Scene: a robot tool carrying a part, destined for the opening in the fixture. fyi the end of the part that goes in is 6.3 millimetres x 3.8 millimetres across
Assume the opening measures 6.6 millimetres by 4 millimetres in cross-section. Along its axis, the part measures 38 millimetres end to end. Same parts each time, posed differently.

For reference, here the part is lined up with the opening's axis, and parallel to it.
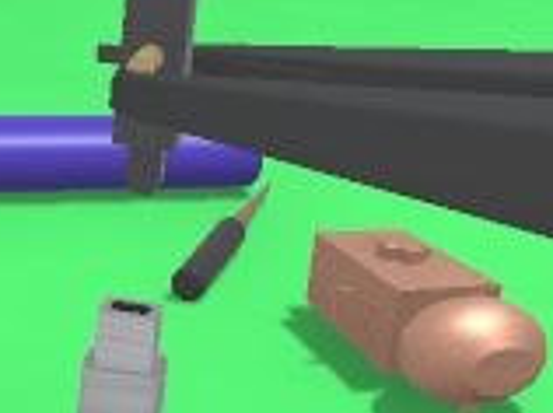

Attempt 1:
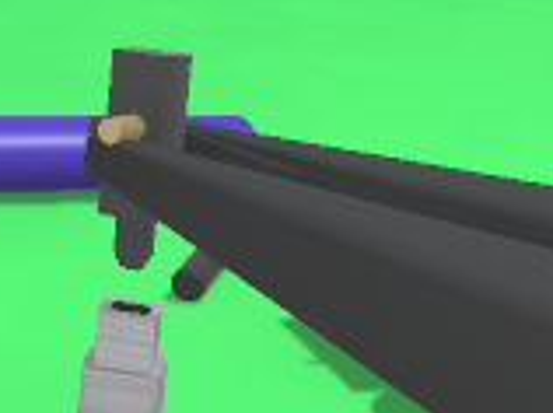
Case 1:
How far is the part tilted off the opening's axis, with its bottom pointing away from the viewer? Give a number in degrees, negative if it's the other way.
-7.0
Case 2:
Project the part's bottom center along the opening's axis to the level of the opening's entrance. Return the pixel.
[126, 320]
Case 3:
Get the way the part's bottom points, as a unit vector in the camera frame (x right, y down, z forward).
[-0.10, 0.96, 0.25]
